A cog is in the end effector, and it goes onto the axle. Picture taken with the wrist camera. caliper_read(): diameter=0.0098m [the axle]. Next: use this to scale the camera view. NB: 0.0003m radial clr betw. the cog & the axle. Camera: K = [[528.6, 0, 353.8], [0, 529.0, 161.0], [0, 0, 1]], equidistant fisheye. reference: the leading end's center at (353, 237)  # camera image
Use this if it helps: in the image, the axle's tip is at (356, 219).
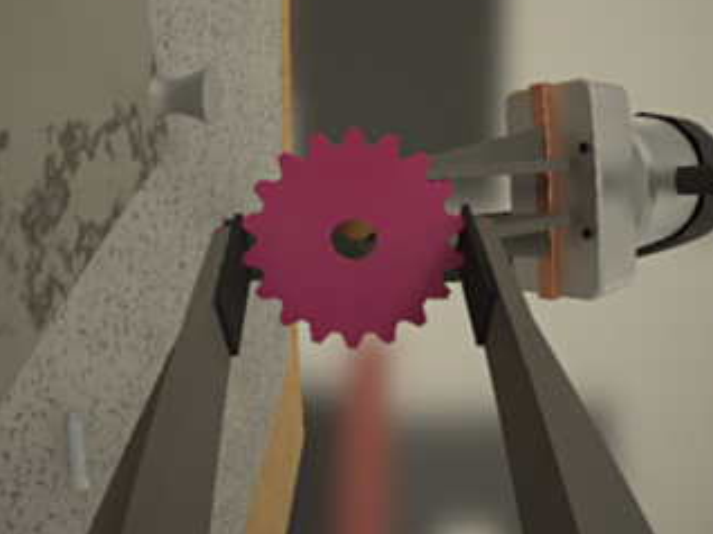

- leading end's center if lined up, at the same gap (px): (352, 220)
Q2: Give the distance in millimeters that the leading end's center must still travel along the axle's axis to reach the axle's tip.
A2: Can't tell exactly from nearly end-on: probably 2 to 16 mm. A look from the side would help.
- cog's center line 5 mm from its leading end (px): (353, 240)
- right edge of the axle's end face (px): (376, 219)
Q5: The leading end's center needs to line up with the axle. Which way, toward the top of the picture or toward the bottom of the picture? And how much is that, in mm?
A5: 3.9 mm up
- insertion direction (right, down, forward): [0.18, 0.03, 0.98]
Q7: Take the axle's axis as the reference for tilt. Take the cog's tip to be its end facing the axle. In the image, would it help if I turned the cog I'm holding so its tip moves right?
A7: Yes
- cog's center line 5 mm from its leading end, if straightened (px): (349, 240)
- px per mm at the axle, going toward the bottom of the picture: 4.1
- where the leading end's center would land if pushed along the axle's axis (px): (356, 235)
